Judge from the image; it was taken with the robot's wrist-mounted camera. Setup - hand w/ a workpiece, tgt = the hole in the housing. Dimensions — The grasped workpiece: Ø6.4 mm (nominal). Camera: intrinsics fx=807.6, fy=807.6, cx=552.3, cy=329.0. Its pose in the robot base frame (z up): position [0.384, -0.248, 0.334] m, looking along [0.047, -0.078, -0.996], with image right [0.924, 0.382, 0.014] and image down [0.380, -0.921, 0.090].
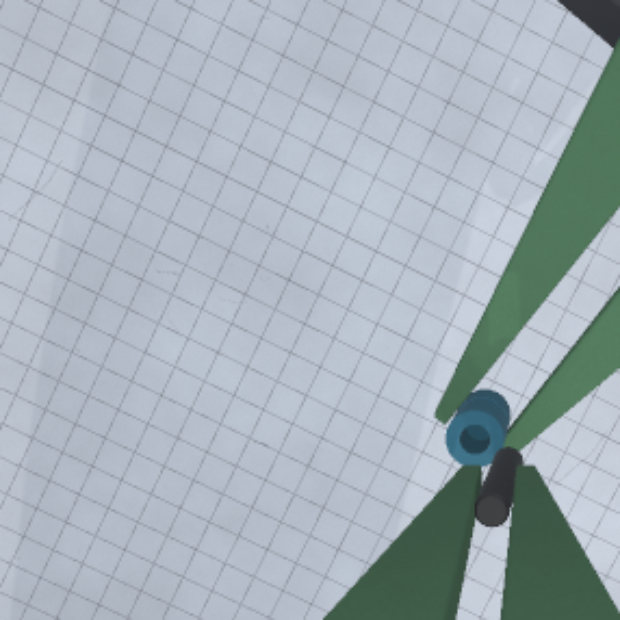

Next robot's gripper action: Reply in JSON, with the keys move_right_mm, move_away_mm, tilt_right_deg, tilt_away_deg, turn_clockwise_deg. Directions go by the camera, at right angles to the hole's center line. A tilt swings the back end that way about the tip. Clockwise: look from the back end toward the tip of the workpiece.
{"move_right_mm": -8.3, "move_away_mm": -1.7, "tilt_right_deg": 2, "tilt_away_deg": -1, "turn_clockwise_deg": 0}

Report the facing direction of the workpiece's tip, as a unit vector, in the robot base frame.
[0.04, 0.07, -1.00]

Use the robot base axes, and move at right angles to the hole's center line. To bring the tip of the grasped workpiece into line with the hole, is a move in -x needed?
Yes

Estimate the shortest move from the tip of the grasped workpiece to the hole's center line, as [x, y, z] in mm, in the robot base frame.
[-8.5, 1.0, 0.0]
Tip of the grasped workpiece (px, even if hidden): (508, 460)
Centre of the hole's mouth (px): (474, 439)
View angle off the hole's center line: 16.4°
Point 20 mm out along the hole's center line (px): (463, 467)
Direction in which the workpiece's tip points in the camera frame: [0.05, -0.14, 0.99]
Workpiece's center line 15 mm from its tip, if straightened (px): (503, 482)
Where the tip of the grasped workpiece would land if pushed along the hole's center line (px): (509, 458)
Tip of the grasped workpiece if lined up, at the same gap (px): (473, 441)
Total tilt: 2.2°
